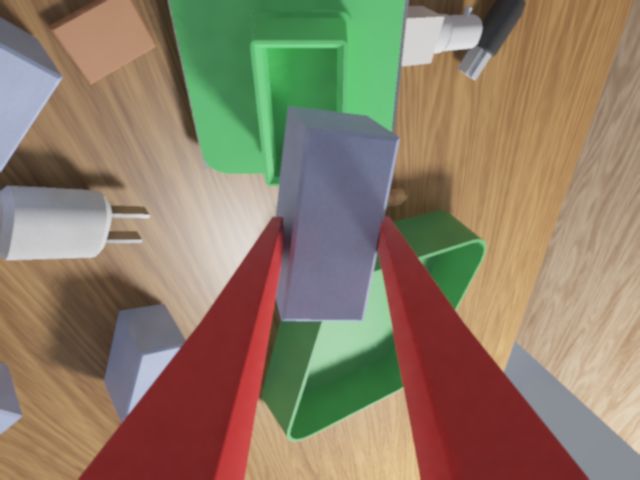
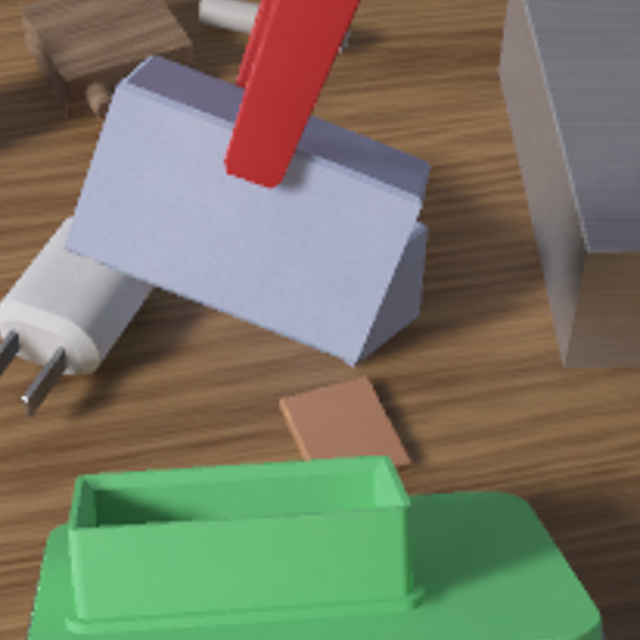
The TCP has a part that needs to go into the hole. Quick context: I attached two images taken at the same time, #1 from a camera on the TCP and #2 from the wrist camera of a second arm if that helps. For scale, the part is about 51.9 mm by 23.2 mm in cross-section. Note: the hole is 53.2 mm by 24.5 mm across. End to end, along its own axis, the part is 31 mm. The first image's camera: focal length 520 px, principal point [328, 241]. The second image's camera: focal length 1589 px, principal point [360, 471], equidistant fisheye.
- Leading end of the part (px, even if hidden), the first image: [315, 195]
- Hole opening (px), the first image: [302, 121]
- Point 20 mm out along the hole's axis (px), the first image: [300, 155]
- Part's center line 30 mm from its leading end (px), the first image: [337, 234]
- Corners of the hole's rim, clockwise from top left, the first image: [260, 50], [337, 50], [335, 180], [273, 180]
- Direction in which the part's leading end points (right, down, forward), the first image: [-0.21, -0.40, 0.89]
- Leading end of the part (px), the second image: [220, 284]
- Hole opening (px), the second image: [236, 490]
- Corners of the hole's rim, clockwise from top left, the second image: [92, 479], [373, 460], [391, 503], [86, 523]
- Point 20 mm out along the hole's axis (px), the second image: [230, 383]
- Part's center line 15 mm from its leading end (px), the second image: [249, 206]
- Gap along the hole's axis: 39 mm
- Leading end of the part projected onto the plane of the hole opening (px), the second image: [232, 500]
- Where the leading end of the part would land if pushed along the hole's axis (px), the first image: [317, 124]
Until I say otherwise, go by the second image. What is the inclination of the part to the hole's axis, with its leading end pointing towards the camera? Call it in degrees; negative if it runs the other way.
-13
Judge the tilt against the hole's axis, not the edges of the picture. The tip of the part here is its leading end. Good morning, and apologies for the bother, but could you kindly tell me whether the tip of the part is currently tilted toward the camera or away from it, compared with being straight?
Away
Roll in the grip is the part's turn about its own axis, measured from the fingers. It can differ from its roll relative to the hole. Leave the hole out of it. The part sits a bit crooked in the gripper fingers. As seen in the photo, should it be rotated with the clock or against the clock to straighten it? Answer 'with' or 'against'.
against
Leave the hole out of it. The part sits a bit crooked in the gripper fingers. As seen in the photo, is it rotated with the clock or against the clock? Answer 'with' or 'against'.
with
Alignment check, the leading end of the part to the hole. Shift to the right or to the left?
Right
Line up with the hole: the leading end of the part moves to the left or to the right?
Right
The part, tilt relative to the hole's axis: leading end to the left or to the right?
Left
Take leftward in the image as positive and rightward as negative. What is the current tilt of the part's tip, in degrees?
22°
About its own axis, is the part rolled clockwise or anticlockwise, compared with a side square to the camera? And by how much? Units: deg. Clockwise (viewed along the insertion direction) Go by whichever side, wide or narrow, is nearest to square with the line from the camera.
Clockwise, 3°
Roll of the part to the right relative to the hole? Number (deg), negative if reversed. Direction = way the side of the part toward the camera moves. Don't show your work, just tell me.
-11
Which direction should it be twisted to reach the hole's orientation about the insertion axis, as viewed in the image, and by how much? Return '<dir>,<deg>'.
counterclockwise,11
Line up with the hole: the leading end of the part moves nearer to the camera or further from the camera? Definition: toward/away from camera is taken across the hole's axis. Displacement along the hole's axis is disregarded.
Further
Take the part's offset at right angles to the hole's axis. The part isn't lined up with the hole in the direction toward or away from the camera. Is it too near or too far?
Too near
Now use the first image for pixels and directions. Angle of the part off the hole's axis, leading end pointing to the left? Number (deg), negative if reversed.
11
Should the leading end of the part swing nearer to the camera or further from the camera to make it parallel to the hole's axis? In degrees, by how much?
Nearer, 23°
